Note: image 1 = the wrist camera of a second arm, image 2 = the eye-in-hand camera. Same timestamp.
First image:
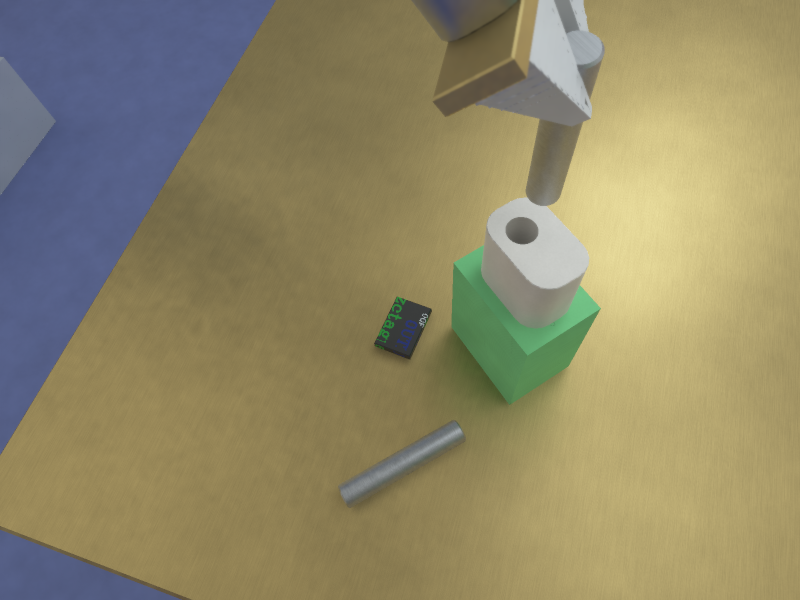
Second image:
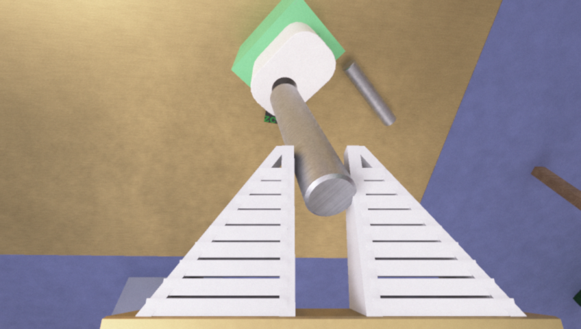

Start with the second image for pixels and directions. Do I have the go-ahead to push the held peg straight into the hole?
Not yet. Swing the held peg's rear end 6.0° left, pivoting on its tip. Move the held peg 0.7 mm right and 5.1 mm away from the camera. Then guide it straight in.
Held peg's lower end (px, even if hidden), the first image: [543, 191]
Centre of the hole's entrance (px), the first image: [521, 230]
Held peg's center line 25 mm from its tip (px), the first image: [552, 154]
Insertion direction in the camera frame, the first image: [0.07, 0.45, 0.89]
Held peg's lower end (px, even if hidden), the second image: [284, 97]
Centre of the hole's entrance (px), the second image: [284, 90]
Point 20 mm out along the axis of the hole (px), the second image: [286, 103]
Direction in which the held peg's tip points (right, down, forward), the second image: [-0.18, -0.53, 0.83]
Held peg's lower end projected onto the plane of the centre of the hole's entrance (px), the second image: [281, 81]
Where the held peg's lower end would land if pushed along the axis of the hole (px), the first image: [533, 229]
